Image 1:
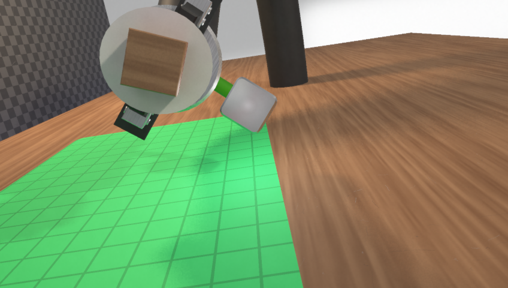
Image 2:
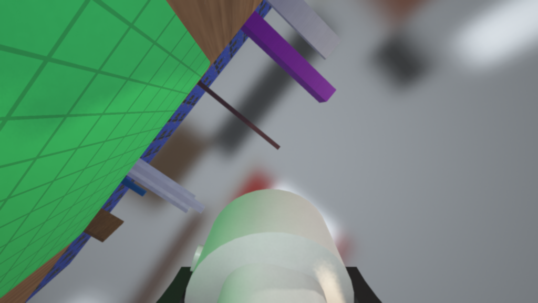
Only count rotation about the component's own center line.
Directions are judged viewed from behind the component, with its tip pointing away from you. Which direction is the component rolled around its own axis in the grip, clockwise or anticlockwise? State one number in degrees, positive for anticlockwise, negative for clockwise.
-17.8

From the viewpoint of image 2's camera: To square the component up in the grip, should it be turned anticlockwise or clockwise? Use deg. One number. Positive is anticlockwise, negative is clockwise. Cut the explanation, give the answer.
17.8

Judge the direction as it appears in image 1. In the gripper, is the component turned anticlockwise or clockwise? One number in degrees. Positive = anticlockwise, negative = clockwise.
17.8
